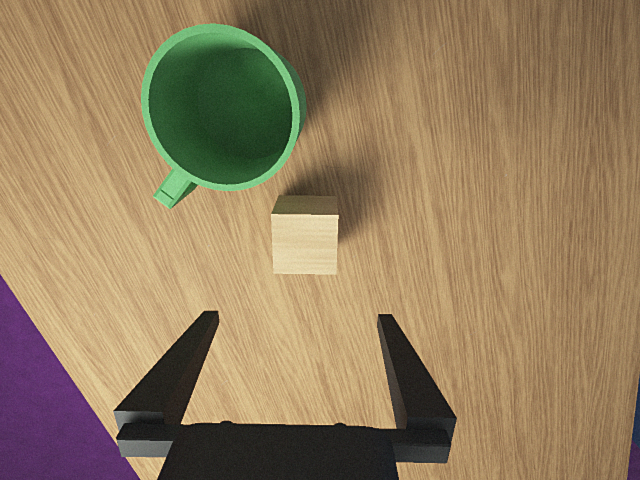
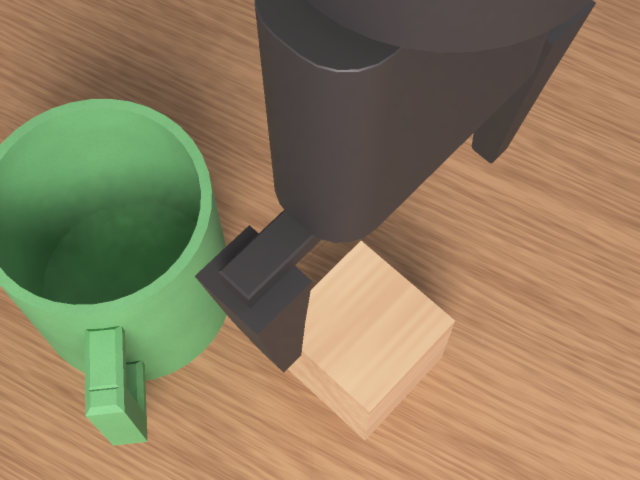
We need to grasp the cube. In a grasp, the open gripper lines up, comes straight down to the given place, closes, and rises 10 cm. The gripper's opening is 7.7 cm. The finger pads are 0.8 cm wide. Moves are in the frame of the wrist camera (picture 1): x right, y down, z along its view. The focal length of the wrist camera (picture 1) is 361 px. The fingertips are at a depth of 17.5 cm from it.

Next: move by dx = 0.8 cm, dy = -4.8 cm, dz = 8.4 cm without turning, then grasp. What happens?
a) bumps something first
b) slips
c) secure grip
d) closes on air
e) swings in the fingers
c

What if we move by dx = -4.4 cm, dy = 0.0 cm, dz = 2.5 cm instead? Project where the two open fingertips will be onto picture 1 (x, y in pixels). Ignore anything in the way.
[152, 306] and [291, 309]

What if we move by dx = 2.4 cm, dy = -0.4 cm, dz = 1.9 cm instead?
[273, 302] and [415, 304]
